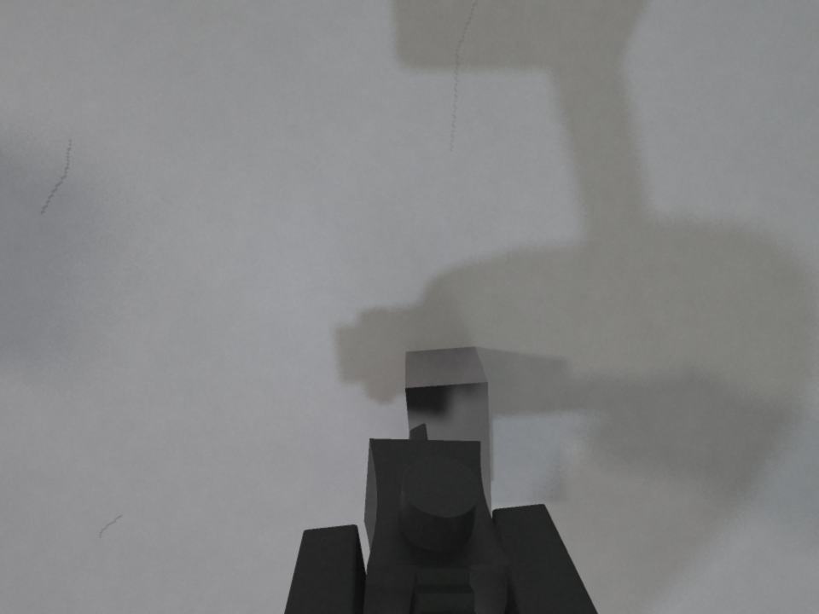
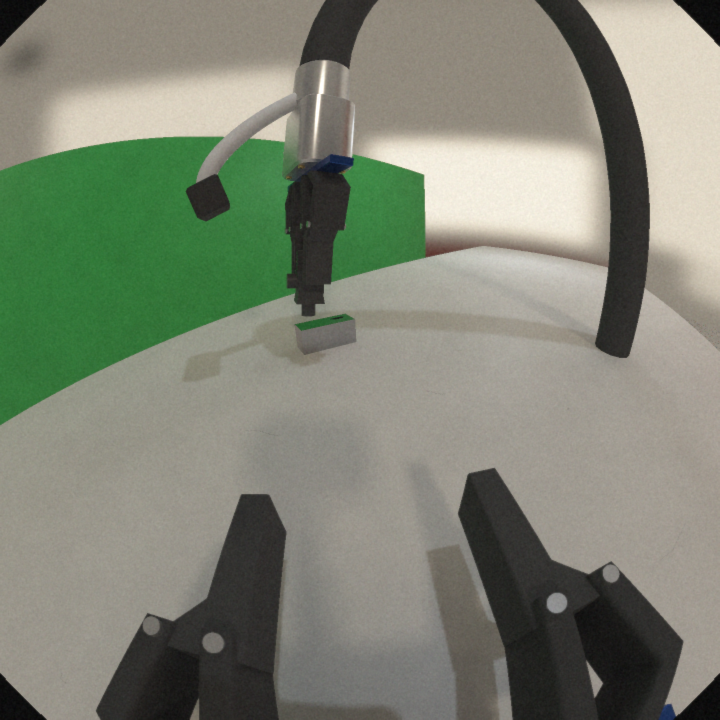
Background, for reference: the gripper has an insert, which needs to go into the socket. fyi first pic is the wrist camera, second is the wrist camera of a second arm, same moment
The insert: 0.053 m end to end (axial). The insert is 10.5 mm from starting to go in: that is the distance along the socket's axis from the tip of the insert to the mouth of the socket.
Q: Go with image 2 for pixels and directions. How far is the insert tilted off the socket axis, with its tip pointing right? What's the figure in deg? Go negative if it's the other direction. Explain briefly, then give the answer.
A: Tip at (308, 315)
20 mm back along its center line: (308, 291)
If it were straight, that would be at (306, 291)
The difference has a component of 2.7 px right
At about 1.26 px/mm, that's 2.7 / 1.26 = 2.1 mm
Its rear end leans asin(2.1 / 20) = 6° that way, so its tip points left
=> -6
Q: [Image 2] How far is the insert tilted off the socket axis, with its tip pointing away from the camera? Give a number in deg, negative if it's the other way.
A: -5
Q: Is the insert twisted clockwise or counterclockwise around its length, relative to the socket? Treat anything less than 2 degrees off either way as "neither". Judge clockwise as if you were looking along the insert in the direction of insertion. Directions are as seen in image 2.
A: clockwise
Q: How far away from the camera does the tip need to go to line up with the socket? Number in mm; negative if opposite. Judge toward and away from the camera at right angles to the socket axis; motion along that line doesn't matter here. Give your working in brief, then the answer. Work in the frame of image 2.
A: Image 2: tip at (308, 315), socket at (337, 318)
Image 1: tip at (415, 442), socket at (460, 510)
Let g be the gap along the axis, d the offset away from image 2's camera, and s the offset to the right in image 2
s ≈ -23.9 mm
In image 2 it looks 3.7 mm out along the axis: 0.95 g + 0.31 d + 0.01 s = 3.7
In image 1 it looks -7.8 mm across the axis (right is positive): 0.91 d - 0.41 s = -7.8
Solving: g = 10.5 mm, d = -19.3 mm
=> +19.3
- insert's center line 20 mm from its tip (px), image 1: (424, 518)
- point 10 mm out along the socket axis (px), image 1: (465, 540)
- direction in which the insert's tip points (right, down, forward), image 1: [-0.07, -0.43, 0.90]
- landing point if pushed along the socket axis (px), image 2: (310, 328)
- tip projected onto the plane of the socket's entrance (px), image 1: (414, 417)
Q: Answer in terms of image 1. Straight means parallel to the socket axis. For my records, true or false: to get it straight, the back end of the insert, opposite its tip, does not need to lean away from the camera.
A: True
